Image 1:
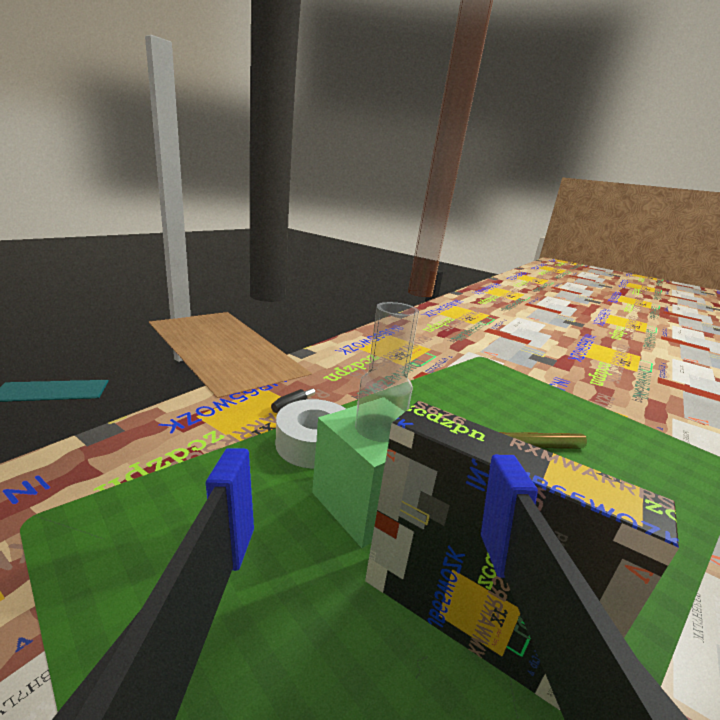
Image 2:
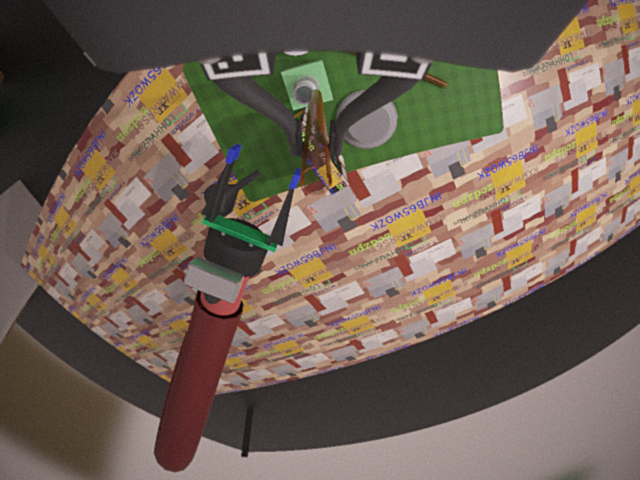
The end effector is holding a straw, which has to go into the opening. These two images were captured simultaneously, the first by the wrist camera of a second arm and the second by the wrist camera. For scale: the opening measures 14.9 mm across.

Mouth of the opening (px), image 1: [397, 308]
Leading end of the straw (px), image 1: [419, 293]
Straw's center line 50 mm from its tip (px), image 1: [445, 162]
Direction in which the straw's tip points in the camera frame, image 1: [-0.12, 0.90, 0.43]
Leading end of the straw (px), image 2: [315, 95]
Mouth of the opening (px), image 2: [304, 94]
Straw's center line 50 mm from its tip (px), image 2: [315, 107]
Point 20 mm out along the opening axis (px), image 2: [302, 98]
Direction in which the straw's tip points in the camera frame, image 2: [-0.01, -0.62, 0.78]
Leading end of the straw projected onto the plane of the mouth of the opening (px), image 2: [315, 94]
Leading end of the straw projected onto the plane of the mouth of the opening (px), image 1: [417, 307]
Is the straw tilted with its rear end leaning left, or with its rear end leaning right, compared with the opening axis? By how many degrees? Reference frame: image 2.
Right, 1 degree
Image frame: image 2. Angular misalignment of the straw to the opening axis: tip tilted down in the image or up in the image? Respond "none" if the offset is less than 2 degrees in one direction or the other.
none
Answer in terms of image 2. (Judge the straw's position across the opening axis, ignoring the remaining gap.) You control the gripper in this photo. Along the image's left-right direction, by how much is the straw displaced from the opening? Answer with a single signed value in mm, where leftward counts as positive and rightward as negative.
-10 mm
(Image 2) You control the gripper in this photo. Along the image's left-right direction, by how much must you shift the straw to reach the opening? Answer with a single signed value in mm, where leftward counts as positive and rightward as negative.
+10 mm
